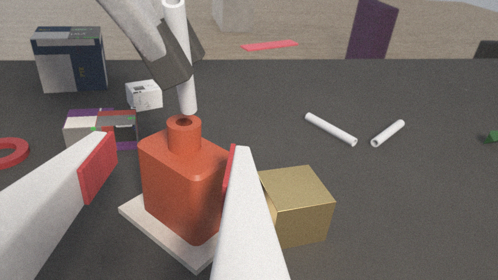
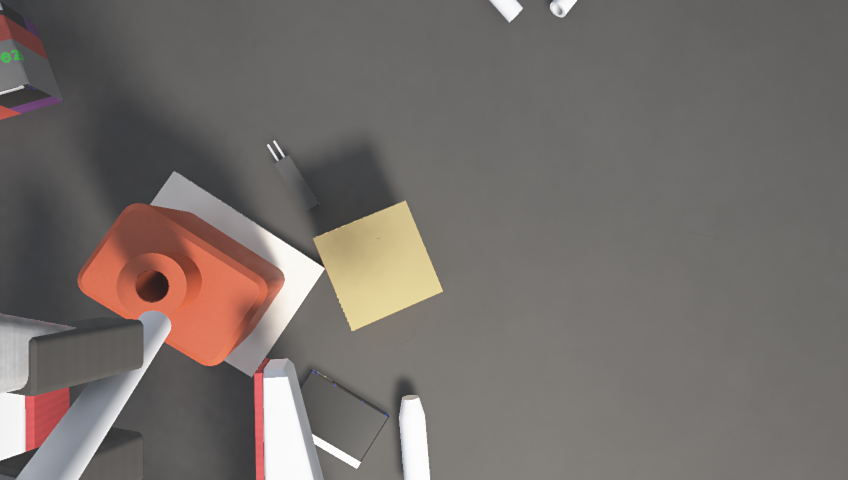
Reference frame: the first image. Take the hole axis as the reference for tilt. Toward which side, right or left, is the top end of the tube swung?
left
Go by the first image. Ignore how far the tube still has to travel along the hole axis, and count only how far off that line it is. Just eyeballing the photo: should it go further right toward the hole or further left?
It should go further left.
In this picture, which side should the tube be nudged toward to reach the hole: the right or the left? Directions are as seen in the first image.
It should be nudged toward the left.
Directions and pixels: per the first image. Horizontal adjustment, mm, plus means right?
-2 mm
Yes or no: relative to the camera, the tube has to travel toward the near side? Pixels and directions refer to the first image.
No
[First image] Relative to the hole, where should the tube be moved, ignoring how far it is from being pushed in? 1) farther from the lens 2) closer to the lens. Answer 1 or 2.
1
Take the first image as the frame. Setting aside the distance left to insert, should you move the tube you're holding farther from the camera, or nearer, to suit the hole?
Farther
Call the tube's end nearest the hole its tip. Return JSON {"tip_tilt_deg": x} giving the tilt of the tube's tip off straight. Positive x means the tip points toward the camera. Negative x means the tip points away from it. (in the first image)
{"tip_tilt_deg": -20}
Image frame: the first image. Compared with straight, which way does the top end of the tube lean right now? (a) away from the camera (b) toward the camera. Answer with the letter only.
b
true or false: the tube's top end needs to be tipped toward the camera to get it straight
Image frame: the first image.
false
